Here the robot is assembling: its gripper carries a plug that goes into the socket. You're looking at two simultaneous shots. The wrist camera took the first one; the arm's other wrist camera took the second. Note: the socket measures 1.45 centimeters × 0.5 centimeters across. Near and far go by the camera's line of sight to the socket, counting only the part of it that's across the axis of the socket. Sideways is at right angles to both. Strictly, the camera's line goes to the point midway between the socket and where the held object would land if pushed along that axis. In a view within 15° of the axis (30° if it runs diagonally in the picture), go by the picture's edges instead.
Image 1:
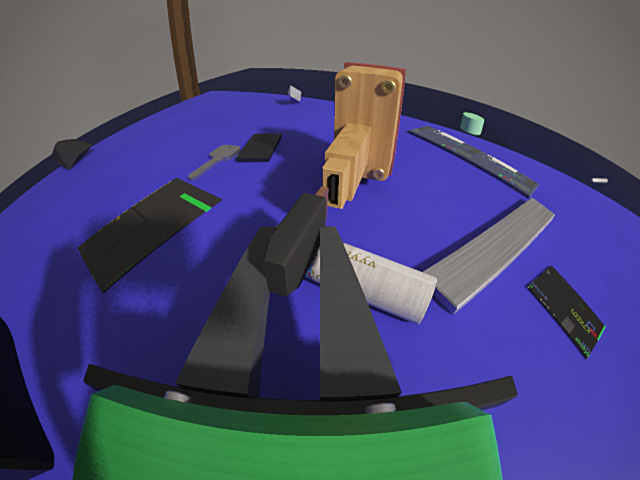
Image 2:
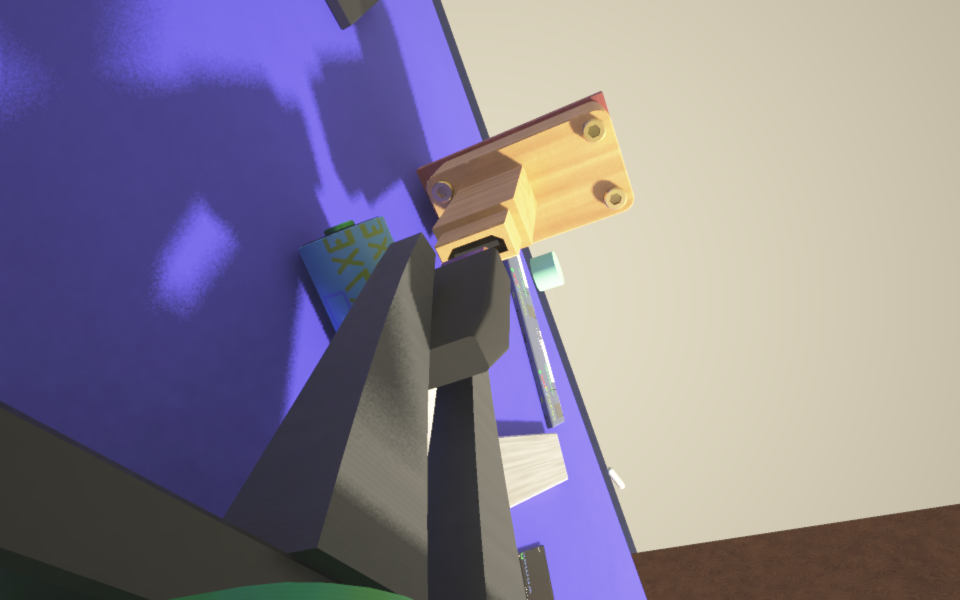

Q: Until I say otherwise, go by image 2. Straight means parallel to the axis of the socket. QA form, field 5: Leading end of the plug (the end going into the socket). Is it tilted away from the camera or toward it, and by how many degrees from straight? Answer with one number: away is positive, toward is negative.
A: 3°
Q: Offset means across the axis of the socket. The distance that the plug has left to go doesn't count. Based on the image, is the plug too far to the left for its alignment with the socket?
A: Yes
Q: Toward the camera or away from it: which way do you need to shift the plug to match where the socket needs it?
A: Away
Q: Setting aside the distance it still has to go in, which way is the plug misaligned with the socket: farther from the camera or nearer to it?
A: Nearer
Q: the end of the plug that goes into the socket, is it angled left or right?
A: left
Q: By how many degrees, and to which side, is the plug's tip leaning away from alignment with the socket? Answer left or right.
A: 3 degrees, left
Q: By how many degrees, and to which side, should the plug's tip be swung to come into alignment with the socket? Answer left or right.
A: 3 degrees, right
